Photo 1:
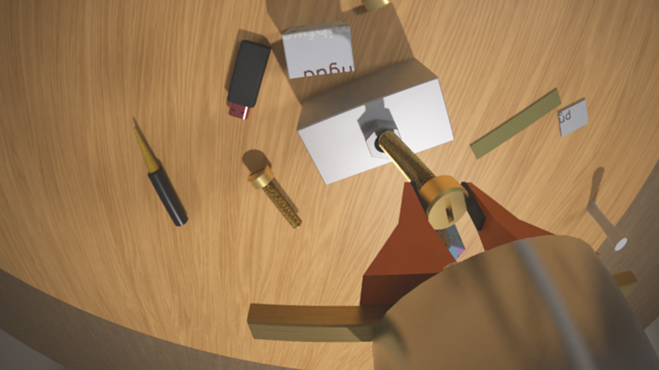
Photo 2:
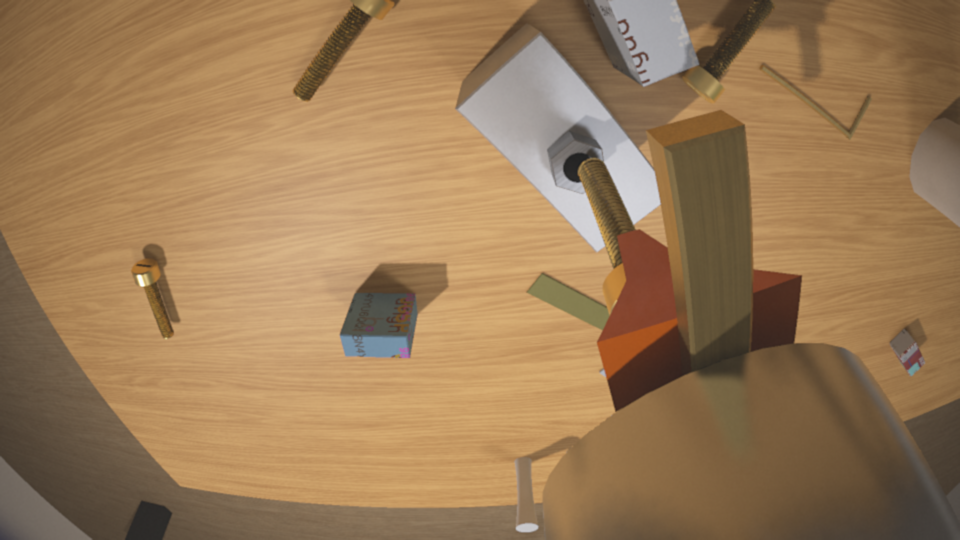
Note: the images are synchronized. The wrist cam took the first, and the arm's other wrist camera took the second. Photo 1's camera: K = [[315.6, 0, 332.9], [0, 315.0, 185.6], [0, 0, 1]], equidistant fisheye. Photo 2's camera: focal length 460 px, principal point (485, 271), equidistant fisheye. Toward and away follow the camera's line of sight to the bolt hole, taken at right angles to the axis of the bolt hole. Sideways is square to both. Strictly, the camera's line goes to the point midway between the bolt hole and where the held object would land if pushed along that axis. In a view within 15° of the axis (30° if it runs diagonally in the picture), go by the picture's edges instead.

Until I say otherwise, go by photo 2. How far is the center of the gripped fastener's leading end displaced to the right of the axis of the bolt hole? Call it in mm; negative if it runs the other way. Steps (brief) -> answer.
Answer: Tip at (592, 169), bolt hole at (578, 167)
Gap along the axis ≈ 3.3 mm
Pushed straight in, it lands at (590, 166)
Its miss has a component of 10.7 px to the right
Scale that way ≈ 2.95 px/mm
Offset = 10.7 / 2.95 = 3.6 mm
=> 3.6
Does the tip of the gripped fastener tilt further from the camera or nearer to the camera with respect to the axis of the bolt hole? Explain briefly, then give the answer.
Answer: If it were straight, the gripped fastener would be seen about 25° from end-on
It's seen about 39° from end-on
Its rear end leans 39 - 25 = 14° further from the camera, so its tip points nearer to the camera
=> Nearer
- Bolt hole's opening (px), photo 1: (384, 143)
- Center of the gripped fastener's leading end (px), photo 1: (387, 139)
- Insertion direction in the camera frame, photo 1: [0.00, -0.56, 0.83]
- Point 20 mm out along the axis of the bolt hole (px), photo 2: (591, 192)
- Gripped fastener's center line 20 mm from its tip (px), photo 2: (608, 208)
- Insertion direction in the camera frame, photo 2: [0.00, -0.56, 0.83]
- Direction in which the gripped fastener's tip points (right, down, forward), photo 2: [-0.08, -0.74, 0.67]
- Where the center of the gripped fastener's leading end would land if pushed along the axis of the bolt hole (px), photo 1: (386, 136)
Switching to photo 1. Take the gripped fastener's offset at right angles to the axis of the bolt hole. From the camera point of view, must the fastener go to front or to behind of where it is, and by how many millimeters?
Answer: To behind, 3.3 mm
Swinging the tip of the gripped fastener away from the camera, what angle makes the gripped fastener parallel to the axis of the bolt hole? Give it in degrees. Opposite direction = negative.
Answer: 6
